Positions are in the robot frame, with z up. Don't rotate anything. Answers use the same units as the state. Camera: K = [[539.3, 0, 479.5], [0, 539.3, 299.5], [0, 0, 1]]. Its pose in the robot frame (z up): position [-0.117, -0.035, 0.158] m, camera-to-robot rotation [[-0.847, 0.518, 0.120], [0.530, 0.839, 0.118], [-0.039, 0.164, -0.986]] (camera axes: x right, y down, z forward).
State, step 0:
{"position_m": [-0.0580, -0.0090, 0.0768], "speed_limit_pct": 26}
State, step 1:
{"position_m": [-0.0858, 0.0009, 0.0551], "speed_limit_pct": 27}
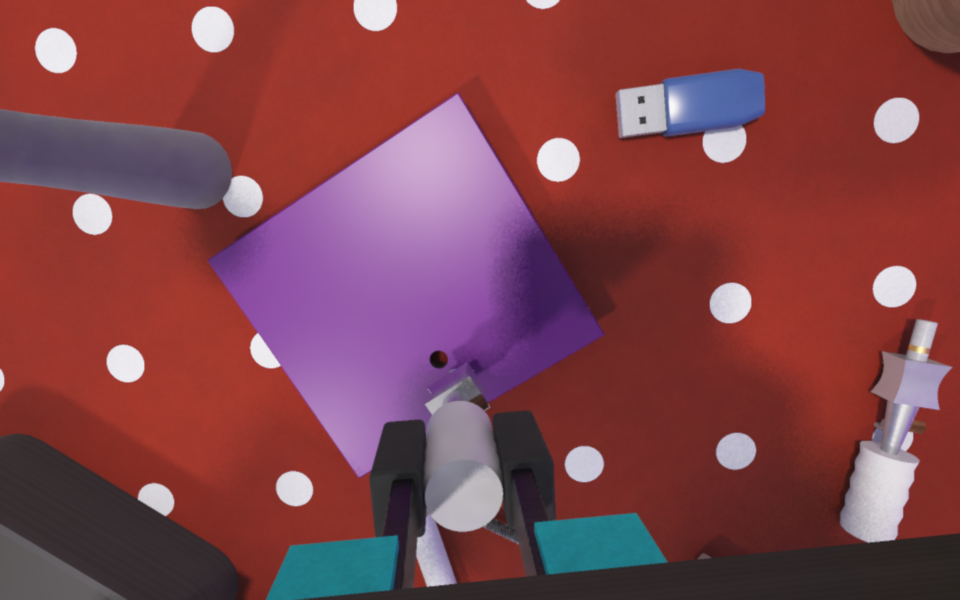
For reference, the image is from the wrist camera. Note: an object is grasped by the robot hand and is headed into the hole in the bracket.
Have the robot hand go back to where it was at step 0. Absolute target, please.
[-0.0580, -0.0090, 0.0768]
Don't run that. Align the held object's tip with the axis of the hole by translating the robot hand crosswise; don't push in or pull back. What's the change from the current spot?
[0.0015, -0.0065, 0.0000]
